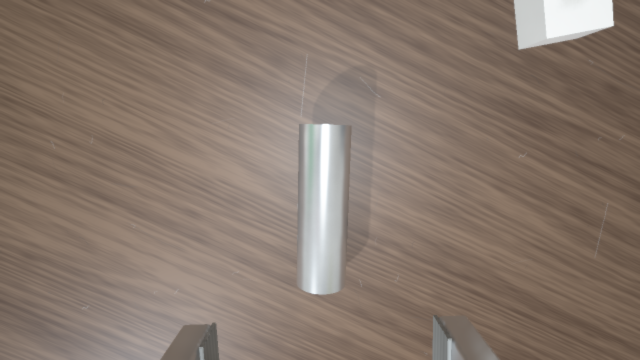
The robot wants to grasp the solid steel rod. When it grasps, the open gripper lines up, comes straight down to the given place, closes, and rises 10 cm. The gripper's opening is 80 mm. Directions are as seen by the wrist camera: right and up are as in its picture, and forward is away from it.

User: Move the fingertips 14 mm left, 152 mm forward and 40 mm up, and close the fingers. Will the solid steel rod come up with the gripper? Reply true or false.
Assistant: true

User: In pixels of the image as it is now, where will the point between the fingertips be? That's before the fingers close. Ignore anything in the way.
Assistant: (305, 204)

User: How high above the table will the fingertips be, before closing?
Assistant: 14 mm

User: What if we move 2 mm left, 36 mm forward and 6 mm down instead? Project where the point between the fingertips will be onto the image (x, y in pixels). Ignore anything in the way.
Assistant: (319, 319)

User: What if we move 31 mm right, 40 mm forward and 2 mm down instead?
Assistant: (386, 307)

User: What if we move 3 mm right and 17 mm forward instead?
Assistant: (331, 323)

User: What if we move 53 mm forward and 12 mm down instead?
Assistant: (323, 318)

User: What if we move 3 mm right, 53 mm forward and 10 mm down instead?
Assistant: (329, 314)

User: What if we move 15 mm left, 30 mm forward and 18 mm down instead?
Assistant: (292, 349)

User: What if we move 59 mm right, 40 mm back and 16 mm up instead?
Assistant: (557, 353)
